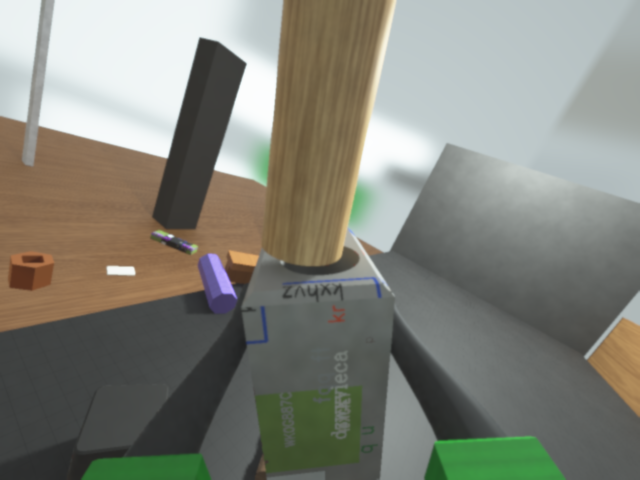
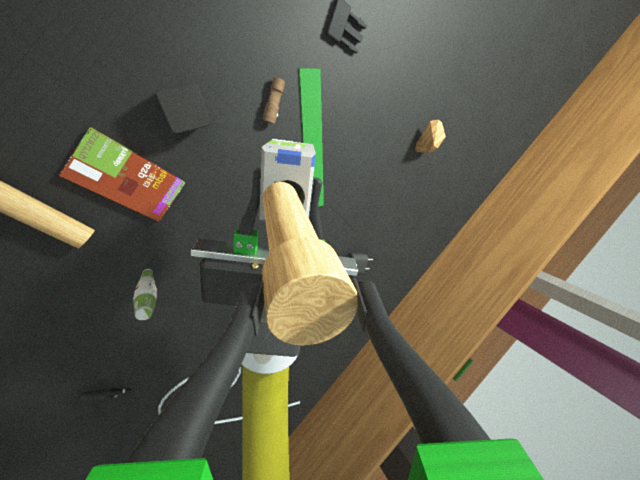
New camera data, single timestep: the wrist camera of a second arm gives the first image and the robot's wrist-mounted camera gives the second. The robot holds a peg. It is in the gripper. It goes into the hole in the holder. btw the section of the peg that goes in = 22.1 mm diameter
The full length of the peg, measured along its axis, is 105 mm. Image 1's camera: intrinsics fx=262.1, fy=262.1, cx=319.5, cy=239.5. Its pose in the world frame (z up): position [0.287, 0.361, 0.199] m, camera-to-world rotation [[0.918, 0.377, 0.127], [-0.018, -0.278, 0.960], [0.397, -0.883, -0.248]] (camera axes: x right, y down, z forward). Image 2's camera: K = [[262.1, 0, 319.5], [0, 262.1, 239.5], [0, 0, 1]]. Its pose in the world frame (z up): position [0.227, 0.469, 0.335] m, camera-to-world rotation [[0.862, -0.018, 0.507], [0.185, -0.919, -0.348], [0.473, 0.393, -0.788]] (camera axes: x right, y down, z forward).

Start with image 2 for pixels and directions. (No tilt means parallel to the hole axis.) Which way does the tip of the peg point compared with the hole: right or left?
Left
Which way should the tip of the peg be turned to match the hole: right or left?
Right
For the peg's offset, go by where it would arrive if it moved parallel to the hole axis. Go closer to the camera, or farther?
Closer.
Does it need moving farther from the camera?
No.
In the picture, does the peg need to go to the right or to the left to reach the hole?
It needs to go to the right.
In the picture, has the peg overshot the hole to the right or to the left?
It has overshot to the left.
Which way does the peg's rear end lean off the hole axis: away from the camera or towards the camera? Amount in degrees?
Away, 1 degree
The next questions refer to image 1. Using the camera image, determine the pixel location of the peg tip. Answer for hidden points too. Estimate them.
[302, 246]
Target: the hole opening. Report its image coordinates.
[320, 257]
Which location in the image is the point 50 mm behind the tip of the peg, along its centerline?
[335, 27]
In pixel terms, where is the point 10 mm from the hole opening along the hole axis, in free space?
[319, 223]
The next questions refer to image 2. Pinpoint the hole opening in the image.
[288, 196]
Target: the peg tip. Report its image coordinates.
[280, 198]
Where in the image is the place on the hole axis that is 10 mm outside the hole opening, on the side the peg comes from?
[287, 201]
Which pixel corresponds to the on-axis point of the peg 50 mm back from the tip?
[290, 233]
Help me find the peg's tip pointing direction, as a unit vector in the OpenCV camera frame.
[-0.23, -0.47, 0.85]
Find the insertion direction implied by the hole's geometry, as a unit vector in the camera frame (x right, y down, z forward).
[-0.05, -0.42, 0.91]
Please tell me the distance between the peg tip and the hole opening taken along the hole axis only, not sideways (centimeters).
0.37 cm
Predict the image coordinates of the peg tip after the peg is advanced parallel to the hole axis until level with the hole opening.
[280, 197]
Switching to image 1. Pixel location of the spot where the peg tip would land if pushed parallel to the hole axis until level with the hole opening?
[302, 259]
